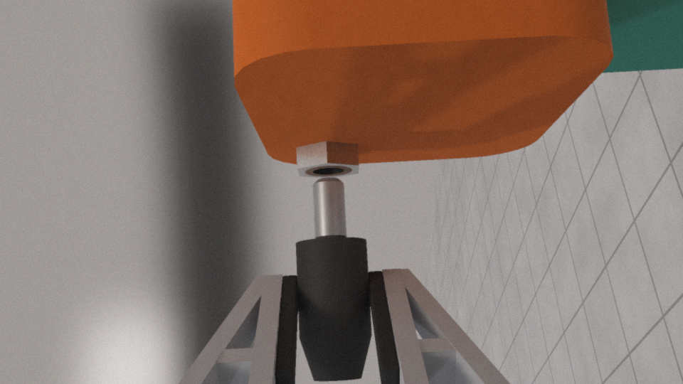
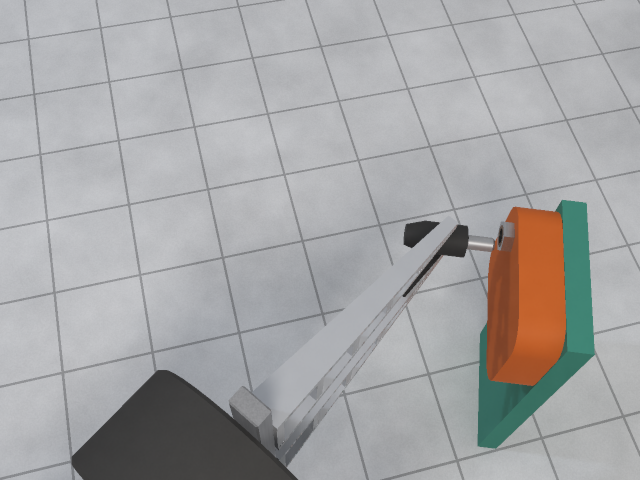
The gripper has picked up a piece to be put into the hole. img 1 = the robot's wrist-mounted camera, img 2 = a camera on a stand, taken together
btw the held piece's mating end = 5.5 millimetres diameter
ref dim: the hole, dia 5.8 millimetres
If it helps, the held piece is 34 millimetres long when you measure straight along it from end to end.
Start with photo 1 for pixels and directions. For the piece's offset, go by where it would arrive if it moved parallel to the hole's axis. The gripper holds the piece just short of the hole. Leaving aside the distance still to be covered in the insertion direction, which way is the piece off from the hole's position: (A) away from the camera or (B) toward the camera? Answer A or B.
B
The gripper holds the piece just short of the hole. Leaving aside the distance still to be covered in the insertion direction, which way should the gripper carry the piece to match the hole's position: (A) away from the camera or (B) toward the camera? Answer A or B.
A
